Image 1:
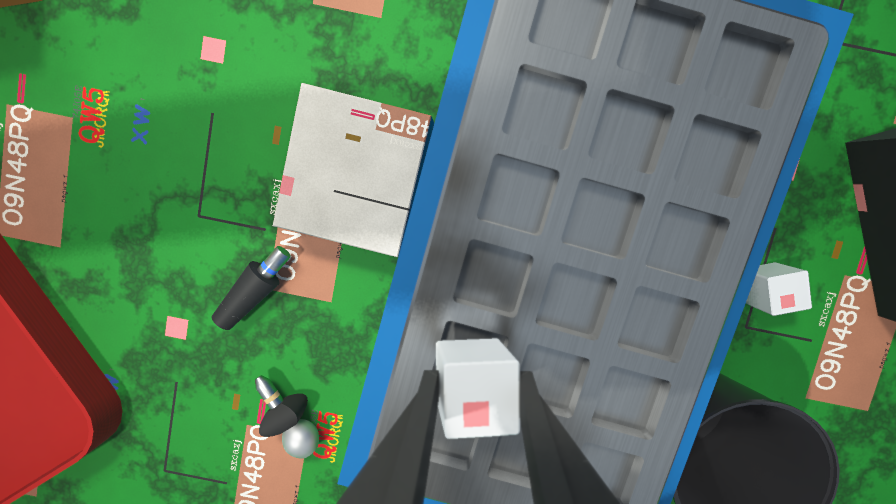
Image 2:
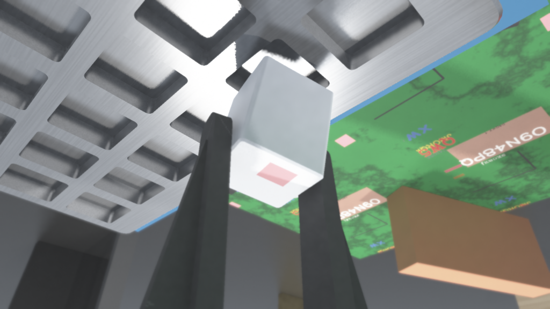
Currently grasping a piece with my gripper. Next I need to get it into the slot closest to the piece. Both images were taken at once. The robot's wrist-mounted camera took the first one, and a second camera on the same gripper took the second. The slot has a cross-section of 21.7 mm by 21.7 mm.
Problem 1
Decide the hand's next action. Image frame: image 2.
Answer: Tilt the piece's tail end 8° to the right, pivoting on its leading end. Turn it 16° clockwise, as seen from its tail end. Shift the piece 1.3 mm to the left and 1.3 mm away from the viewer. Then slide it straight in.
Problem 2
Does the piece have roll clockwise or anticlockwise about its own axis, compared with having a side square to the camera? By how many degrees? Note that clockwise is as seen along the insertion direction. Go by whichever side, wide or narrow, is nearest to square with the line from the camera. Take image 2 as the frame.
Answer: Clockwise, 20°
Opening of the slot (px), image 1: (469, 358)
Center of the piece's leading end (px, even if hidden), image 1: (468, 371)
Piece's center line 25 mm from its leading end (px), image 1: (481, 398)
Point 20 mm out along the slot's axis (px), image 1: (471, 382)
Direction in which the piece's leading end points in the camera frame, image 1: [-0.10, -0.05, 0.99]
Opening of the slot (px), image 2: (277, 82)
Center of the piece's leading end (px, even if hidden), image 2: (281, 96)
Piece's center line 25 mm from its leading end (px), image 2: (263, 174)
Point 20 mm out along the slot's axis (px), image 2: (275, 138)
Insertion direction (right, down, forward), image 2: [0.03, -0.81, 0.59]
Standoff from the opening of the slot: 6.5 mm
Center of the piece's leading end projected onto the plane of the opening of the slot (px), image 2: (282, 79)
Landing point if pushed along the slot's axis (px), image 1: (467, 363)
